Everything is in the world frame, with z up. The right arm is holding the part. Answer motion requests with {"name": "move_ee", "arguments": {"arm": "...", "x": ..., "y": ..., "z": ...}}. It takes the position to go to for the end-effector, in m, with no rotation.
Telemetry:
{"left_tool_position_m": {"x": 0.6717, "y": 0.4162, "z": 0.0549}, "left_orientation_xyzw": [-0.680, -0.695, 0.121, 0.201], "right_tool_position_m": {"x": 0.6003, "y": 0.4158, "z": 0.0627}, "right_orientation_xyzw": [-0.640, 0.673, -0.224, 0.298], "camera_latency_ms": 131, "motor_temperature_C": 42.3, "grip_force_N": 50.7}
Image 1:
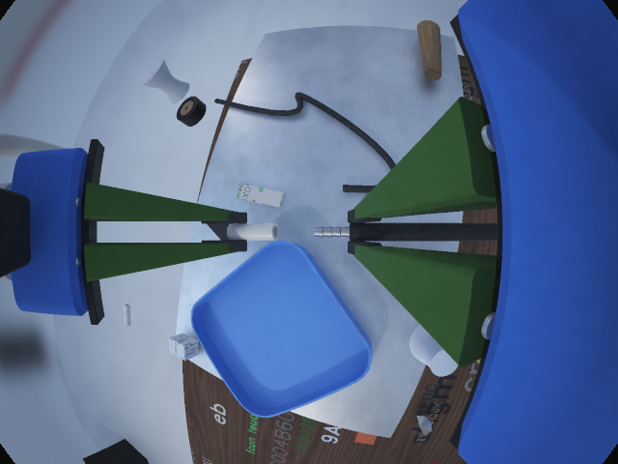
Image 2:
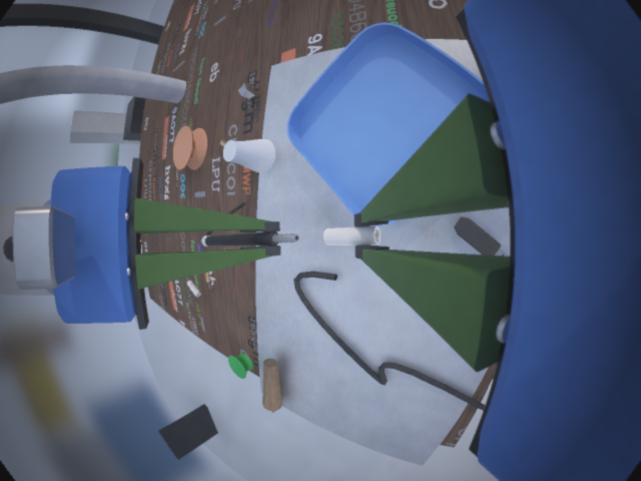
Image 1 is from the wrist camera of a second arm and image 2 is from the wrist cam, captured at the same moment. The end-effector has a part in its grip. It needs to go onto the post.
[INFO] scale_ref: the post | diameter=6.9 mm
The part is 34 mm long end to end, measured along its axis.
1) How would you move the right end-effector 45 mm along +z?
{"name": "move_ee", "arguments": {"arm": "right", "x": 0.6003, "y": 0.4158, "z": 0.1077}}
